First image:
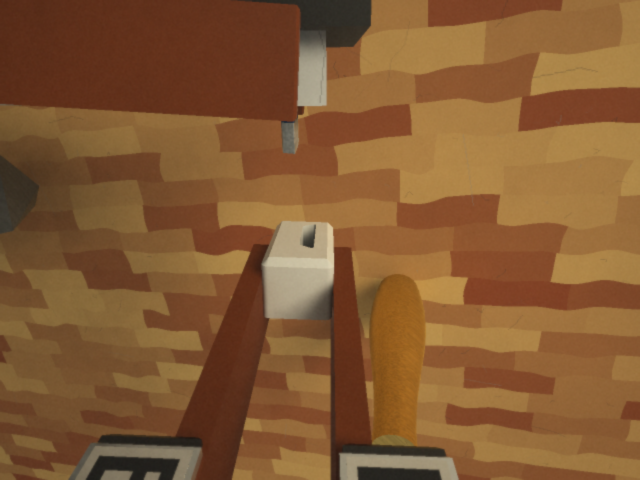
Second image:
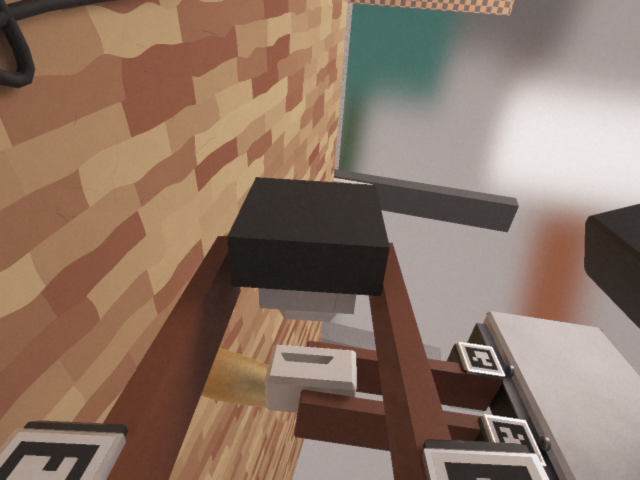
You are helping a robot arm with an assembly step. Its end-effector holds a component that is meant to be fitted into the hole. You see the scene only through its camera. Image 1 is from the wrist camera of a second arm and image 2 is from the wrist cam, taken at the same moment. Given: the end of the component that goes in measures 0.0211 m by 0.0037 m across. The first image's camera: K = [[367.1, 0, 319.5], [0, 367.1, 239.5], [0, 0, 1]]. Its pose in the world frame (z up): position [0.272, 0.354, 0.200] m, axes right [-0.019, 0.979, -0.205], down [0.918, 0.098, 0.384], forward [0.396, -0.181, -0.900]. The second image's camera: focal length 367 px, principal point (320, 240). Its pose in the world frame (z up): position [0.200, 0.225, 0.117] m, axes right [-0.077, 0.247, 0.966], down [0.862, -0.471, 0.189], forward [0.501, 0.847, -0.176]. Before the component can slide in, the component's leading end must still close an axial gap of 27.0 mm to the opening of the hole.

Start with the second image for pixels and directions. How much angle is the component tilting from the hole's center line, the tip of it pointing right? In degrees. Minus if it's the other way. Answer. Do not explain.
-1
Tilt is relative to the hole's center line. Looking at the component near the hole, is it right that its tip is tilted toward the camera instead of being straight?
No
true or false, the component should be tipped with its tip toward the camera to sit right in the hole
true
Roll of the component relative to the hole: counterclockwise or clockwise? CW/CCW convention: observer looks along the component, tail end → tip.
counterclockwise
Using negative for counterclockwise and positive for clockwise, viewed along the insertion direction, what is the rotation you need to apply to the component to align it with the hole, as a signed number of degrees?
+2°
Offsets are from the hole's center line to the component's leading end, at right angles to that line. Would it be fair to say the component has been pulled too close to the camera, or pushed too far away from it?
pulled
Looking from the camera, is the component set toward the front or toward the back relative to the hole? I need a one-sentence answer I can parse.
It is set toward the front.
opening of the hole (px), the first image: (308, 234)
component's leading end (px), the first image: (291, 148)
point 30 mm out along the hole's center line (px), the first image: (309, 138)
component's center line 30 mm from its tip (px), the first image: (286, 32)
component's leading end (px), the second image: (307, 317)
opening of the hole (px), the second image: (306, 358)
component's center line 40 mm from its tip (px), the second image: (311, 219)
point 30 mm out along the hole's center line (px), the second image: (308, 300)
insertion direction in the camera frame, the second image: [-0.04, 0.87, 0.49]
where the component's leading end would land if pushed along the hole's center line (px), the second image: (305, 369)
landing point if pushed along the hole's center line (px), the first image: (291, 234)
